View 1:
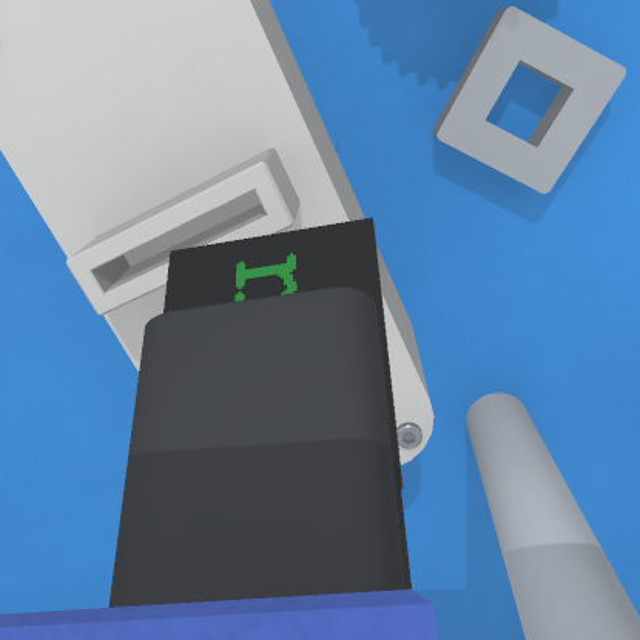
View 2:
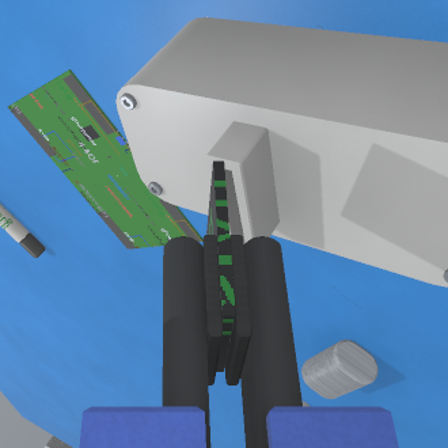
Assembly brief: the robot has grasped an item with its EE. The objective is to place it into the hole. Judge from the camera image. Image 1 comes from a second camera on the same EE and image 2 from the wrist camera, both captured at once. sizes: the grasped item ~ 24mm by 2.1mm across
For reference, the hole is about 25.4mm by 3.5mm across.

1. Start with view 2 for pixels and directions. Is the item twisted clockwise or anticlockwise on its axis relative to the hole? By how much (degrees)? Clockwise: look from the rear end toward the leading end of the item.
Clockwise, 15°

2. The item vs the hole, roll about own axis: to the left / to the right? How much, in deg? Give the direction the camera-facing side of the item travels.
Right, 15°

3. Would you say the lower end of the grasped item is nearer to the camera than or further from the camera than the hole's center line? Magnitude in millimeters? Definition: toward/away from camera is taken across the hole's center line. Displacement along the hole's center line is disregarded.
Nearer, 13.2 mm

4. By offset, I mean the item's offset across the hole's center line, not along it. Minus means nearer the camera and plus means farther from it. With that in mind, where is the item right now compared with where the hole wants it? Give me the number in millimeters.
-13.2 mm

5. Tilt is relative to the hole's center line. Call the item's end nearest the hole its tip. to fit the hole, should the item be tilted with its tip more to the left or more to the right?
right

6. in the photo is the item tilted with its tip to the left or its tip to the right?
left
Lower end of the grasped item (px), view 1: [270, 239]
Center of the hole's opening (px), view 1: [175, 244]
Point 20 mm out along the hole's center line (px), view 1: [133, 293]
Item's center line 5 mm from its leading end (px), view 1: [270, 272]
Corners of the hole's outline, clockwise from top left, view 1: [90, 271], [254, 190], [267, 215], [104, 293]
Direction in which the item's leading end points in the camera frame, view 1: [0.00, -0.84, 0.54]
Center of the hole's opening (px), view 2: [232, 210]
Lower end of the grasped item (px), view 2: [214, 198]
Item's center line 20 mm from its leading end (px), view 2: [219, 284]
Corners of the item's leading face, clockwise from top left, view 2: [213, 159], [224, 159], [216, 230], [206, 230]
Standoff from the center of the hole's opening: 9.3 mm
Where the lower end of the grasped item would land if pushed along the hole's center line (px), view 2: [235, 169]
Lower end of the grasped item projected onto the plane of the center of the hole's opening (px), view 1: [277, 221]
